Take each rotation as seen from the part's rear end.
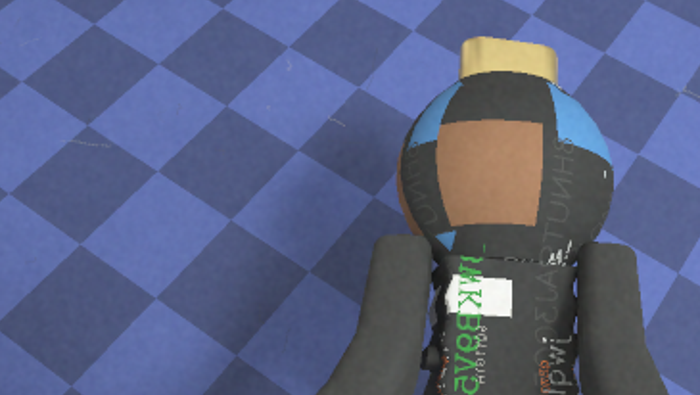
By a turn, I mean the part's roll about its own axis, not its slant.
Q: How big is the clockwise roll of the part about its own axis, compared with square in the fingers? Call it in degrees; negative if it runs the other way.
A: 14

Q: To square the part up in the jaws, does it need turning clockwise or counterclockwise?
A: Counterclockwise
